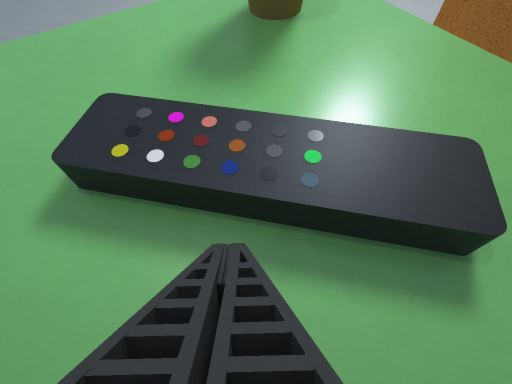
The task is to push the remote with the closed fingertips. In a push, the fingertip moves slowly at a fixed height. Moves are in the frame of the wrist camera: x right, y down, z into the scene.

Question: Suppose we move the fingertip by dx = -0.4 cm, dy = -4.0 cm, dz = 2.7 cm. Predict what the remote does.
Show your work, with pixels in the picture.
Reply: The push goes from (229, 259) to (226, 154).
In the picture, it goes mostly up.
The center of mass is at (264, 164).
The push's line passes left of the center of mass.
Pushing up, left of the center of mass, turns it clockwise.
Answer: It slides, and turns clockwise by about 15° (seen from above).
